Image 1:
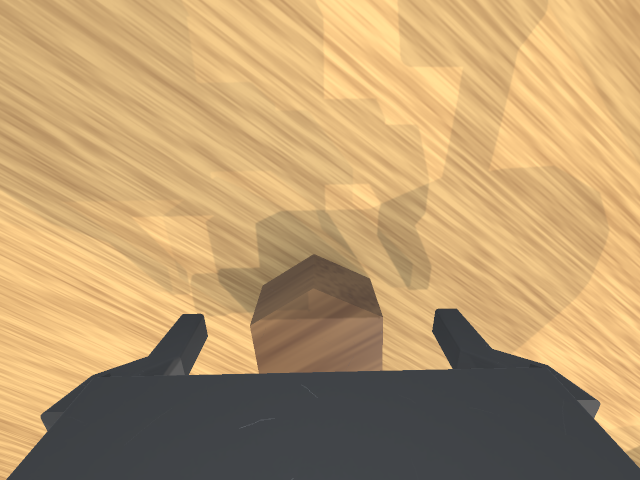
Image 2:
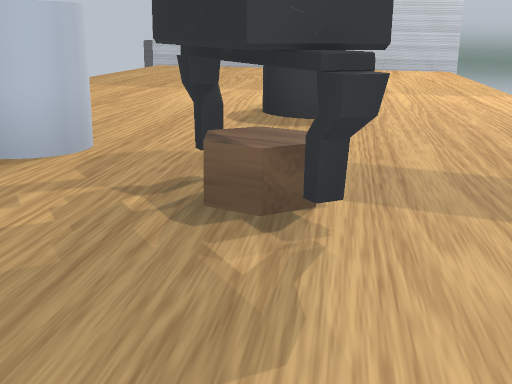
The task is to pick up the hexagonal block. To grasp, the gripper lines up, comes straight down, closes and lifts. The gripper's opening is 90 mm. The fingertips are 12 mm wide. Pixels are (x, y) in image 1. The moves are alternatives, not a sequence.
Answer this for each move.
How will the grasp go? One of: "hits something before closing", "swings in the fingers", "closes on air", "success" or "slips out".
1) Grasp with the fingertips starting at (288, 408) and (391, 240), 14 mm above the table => success
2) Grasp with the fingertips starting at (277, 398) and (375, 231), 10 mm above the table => success
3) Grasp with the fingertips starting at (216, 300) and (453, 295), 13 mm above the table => success
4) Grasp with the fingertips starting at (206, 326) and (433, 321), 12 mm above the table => success
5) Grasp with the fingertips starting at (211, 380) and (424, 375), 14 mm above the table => slips out
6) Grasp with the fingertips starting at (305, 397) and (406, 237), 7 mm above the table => success
